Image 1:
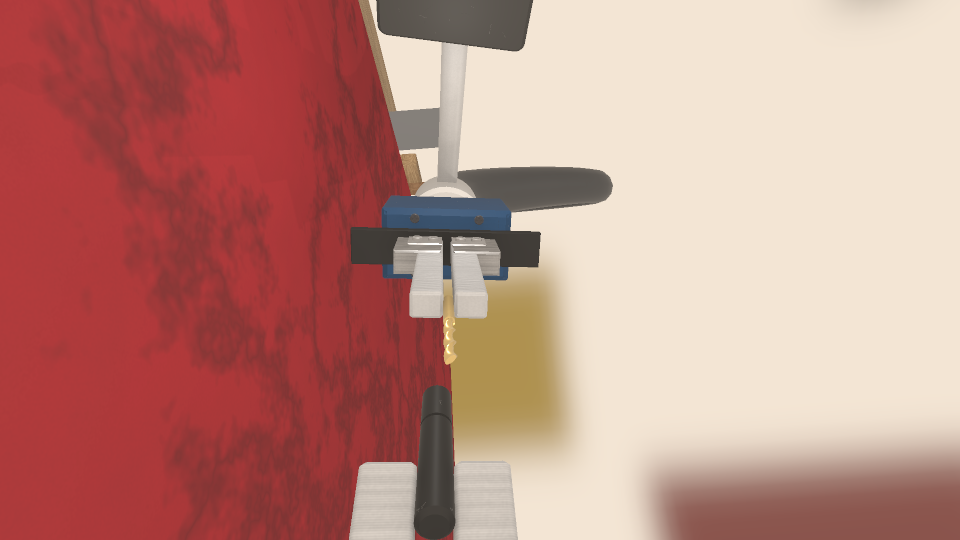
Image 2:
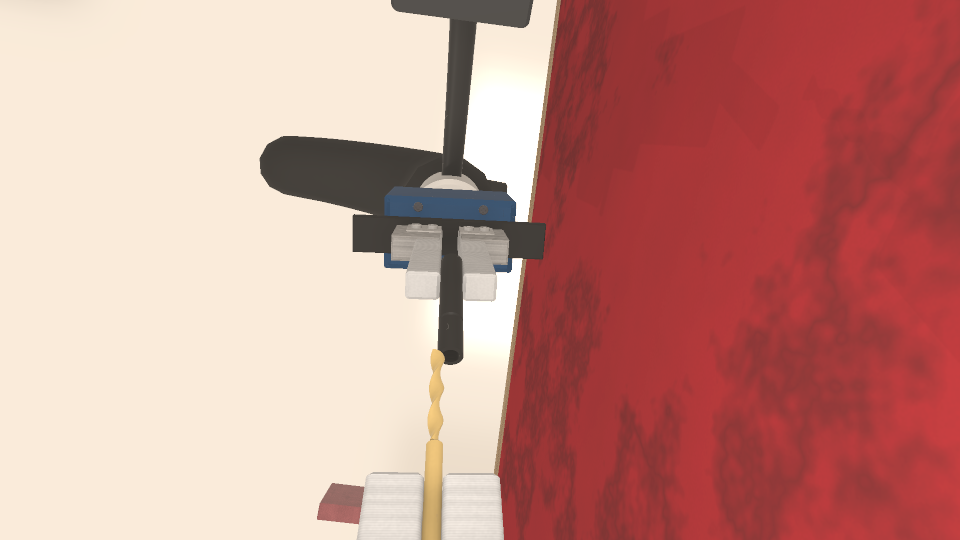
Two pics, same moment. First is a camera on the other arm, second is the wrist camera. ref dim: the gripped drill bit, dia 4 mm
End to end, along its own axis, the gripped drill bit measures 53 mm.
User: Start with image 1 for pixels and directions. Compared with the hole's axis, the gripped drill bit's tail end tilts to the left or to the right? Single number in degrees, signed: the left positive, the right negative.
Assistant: 0
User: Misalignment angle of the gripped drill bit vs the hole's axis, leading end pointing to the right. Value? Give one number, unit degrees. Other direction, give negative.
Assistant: 0
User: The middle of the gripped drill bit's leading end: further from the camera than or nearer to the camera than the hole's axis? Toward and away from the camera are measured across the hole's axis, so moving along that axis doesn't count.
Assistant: Nearer
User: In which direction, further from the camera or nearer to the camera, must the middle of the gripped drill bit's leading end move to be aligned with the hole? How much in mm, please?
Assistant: 8.4 mm further
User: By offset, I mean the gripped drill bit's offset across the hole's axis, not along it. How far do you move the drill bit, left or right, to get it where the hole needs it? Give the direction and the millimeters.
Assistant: 4.0 mm left
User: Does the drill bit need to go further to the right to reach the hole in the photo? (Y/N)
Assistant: N
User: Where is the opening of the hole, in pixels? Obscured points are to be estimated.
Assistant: (436, 398)
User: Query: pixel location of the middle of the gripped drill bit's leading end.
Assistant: (450, 359)
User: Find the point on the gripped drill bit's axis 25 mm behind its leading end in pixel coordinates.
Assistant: (449, 326)
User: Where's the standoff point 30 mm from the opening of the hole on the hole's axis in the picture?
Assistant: (437, 352)
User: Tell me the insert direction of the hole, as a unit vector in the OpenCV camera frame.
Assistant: [0.07, 0.27, -0.96]
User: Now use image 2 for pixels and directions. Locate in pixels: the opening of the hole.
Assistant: (450, 356)
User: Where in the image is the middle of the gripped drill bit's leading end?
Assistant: (437, 352)
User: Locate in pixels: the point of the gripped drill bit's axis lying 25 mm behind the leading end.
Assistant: (435, 428)
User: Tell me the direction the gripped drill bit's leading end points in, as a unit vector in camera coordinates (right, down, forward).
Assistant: [-0.04, -0.62, 0.79]
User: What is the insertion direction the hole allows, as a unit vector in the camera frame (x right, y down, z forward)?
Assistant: [-0.03, -0.62, 0.79]
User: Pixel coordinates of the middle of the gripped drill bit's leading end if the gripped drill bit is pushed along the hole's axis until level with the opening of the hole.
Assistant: (438, 335)
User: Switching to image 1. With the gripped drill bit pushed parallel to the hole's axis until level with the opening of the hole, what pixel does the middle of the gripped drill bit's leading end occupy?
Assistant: (451, 370)
